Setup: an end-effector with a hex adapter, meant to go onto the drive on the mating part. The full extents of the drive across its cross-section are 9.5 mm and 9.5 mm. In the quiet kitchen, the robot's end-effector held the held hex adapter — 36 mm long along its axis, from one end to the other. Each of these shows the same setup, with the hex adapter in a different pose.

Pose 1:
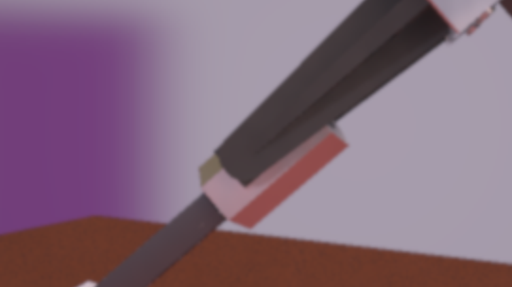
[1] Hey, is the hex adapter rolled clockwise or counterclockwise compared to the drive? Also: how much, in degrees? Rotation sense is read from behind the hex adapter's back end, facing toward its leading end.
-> 0.0°

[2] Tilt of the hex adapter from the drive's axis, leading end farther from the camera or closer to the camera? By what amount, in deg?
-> 0.0°

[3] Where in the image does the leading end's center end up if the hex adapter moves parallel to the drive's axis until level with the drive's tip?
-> (218, 203)

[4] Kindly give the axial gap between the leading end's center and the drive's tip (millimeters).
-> 2.0 mm

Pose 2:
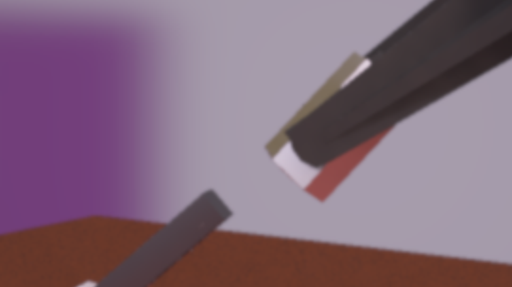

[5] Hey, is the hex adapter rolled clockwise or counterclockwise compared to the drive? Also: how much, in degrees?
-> Clockwise, 4.2°

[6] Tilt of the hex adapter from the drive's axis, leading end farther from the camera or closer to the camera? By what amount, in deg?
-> Closer, 5.8°

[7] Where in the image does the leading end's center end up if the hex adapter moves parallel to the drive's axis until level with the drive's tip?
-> (236, 223)

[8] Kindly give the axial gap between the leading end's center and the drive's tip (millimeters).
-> 21.0 mm
